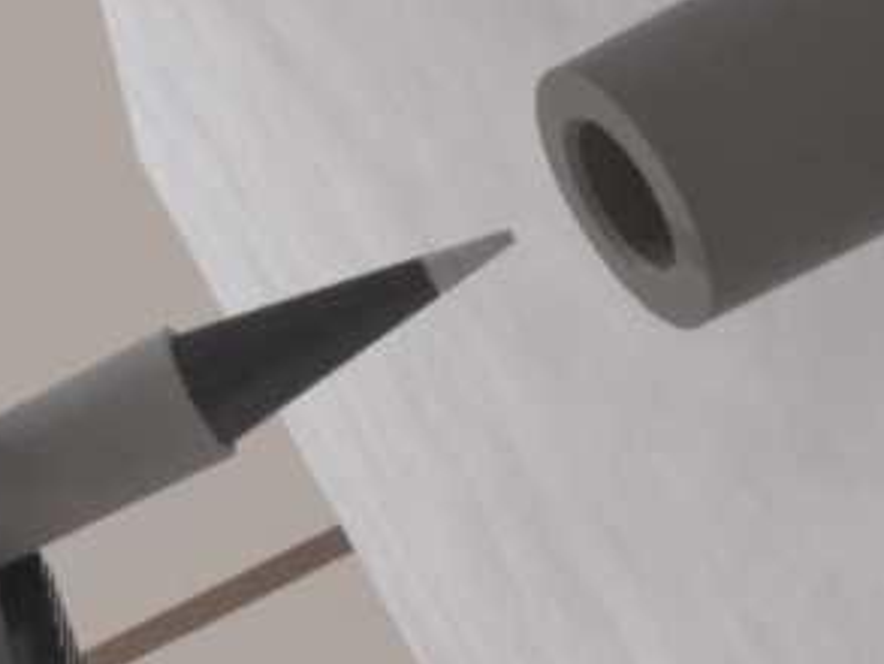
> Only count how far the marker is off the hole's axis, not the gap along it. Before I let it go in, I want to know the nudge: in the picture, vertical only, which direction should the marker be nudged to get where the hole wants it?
Down
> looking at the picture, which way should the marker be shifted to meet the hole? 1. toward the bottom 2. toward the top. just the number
1
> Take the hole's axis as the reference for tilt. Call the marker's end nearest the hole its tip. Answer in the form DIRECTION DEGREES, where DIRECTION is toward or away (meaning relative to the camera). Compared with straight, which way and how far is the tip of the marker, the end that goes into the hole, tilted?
toward 12
